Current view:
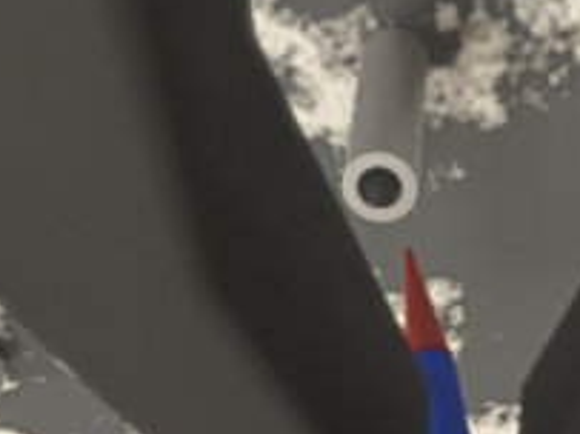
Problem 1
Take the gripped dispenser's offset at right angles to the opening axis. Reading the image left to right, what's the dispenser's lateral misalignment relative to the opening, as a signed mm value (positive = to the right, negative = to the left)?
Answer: +4.4 mm

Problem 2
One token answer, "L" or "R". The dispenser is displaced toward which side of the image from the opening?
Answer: R

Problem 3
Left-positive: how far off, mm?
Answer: -4.4 mm

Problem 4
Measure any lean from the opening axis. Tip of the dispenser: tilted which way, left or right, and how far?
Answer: 7° to the left

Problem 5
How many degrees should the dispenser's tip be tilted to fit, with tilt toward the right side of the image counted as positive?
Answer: 7°

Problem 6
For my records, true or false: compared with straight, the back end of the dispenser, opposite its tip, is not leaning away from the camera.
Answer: True

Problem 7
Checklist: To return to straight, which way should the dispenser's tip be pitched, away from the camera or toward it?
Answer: The tip should be pitched 10° toward the camera.
